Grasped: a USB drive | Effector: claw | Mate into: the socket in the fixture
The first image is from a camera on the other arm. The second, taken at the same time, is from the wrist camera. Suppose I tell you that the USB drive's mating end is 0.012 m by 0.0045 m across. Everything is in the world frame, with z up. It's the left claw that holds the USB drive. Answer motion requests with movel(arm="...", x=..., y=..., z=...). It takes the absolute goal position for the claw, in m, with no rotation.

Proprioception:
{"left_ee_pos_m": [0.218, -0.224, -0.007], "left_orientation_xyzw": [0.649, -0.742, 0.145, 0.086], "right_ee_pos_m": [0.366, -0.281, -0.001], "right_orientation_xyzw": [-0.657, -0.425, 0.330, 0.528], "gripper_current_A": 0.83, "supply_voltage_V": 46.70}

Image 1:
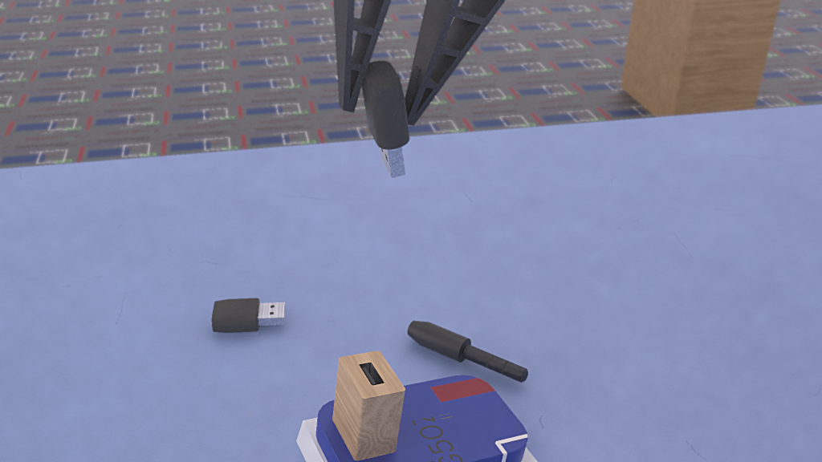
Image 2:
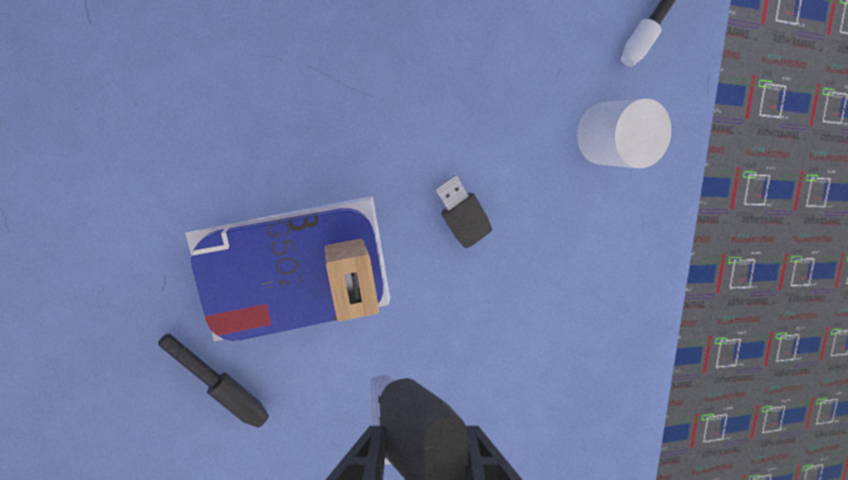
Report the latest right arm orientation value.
[-0.657, -0.425, 0.330, 0.528]
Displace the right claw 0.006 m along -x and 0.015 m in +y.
movel(arm="right", x=0.360, y=-0.266, z=-0.001)
